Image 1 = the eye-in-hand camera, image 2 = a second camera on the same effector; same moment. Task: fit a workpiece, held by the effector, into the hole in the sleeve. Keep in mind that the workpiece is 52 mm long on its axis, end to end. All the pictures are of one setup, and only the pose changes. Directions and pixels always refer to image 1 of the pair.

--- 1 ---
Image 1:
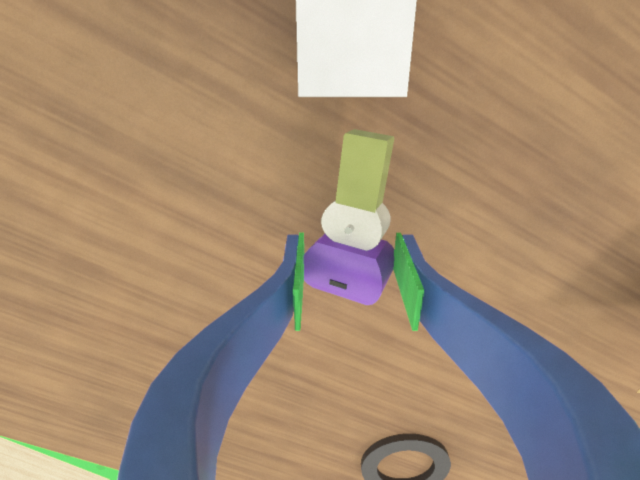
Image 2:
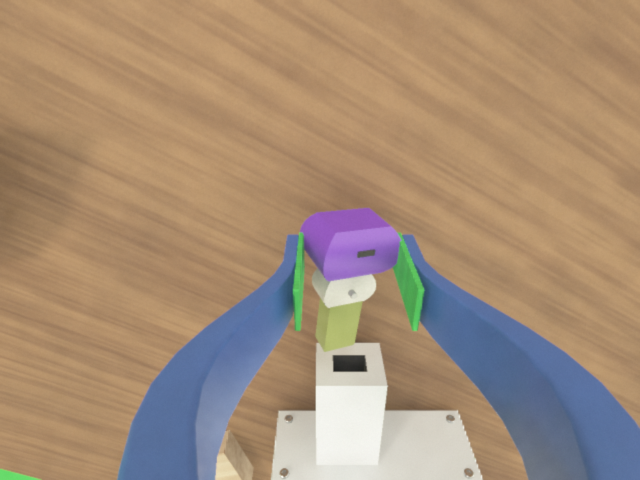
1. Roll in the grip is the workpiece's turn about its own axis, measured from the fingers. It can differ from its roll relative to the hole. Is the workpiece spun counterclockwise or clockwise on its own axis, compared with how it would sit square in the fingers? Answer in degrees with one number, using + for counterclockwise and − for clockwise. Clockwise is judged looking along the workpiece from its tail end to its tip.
23
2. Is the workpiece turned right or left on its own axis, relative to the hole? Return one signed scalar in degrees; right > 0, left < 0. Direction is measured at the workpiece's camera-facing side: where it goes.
-23
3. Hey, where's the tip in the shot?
[369, 134]

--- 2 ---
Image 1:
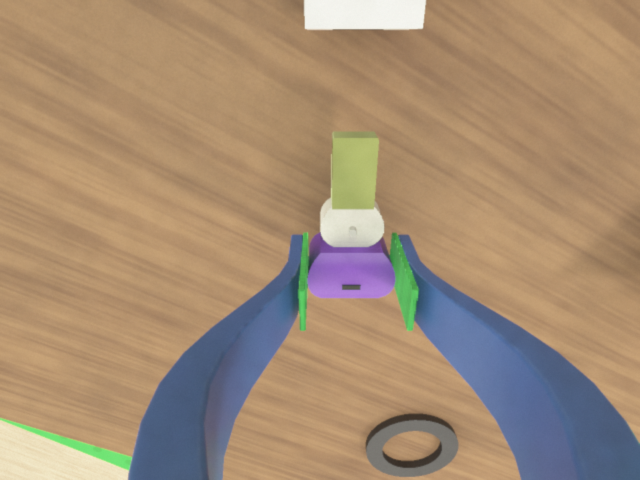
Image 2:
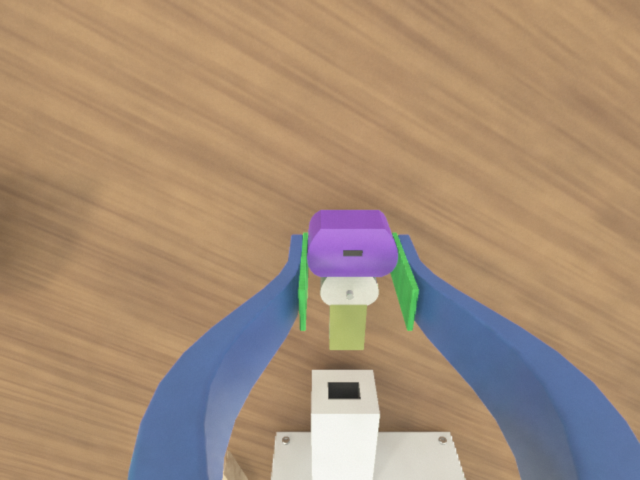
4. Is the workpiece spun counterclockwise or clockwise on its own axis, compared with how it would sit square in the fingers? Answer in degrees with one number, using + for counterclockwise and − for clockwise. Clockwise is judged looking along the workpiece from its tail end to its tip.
0
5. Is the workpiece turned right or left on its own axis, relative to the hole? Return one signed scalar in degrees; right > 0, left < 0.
0
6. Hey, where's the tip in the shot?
[354, 134]

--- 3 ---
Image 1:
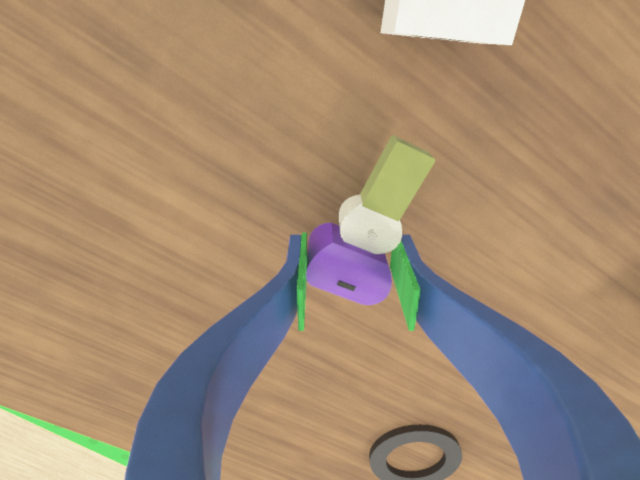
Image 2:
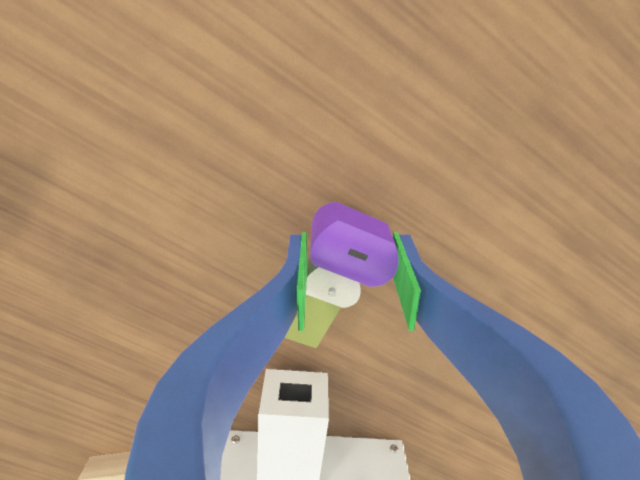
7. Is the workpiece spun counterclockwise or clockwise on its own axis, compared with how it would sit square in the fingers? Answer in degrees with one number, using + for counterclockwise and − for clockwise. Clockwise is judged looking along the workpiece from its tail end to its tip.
0
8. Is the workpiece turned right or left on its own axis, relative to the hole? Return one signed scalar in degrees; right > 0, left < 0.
0
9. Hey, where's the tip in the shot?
[413, 146]

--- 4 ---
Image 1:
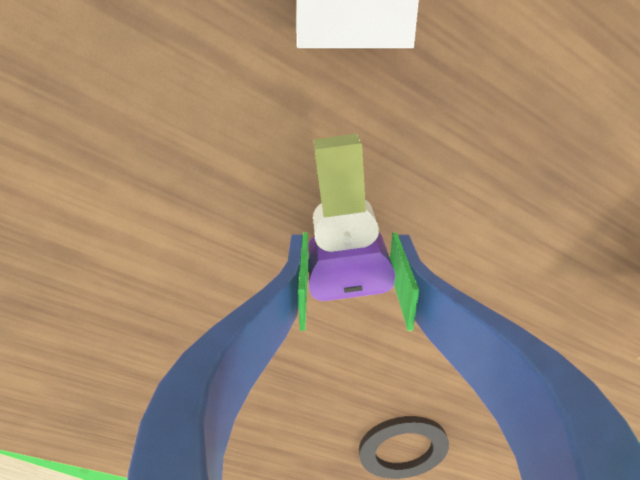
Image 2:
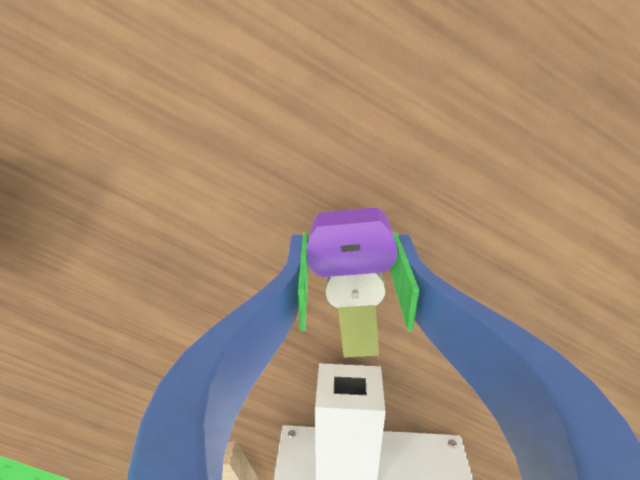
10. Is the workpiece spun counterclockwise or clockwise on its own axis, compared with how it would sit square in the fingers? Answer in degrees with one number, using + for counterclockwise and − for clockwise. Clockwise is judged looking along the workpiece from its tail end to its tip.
-4
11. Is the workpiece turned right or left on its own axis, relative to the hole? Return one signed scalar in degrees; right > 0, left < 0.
0
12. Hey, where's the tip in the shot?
[336, 141]

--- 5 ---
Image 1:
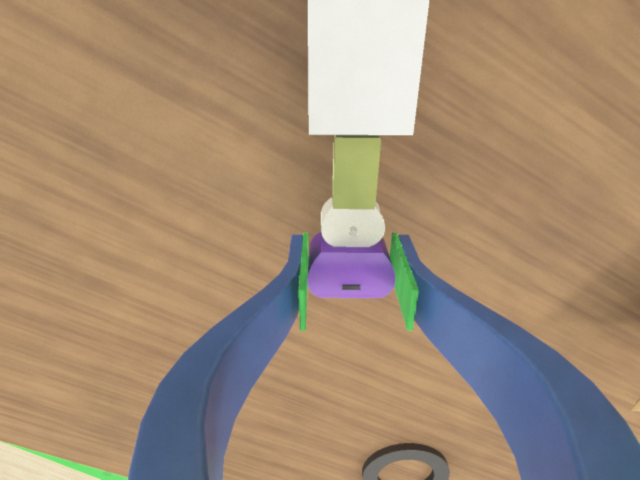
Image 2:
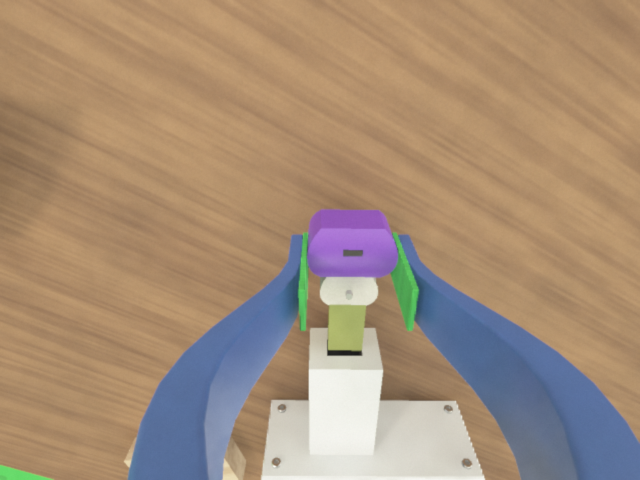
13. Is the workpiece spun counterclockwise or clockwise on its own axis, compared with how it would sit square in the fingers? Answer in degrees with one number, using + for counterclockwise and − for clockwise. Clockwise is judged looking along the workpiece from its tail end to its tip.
0
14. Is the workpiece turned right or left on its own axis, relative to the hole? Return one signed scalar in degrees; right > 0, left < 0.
0
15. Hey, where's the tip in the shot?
[356, 134]

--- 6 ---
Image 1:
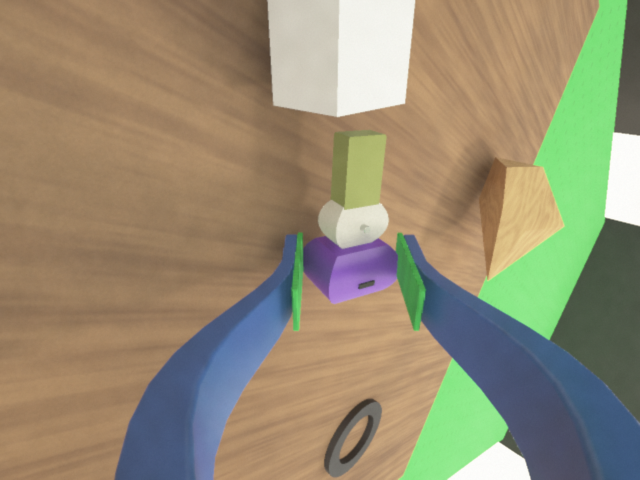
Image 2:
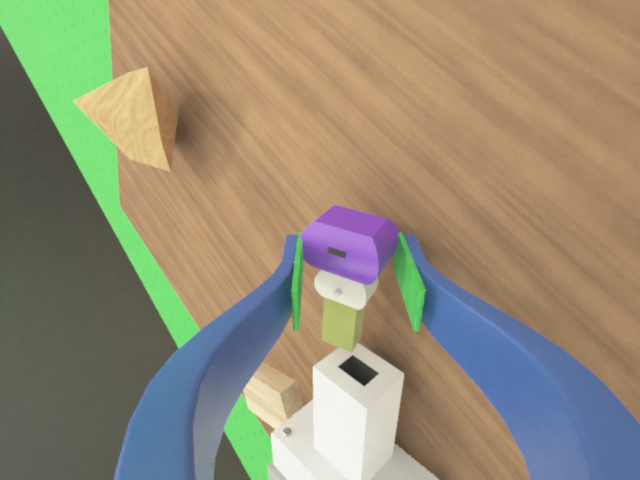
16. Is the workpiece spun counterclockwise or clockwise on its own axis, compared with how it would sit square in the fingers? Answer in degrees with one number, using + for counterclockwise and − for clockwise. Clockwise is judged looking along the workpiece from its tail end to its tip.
-29
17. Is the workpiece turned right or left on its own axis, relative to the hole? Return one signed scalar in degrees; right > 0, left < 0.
-17
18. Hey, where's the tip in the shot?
[360, 133]
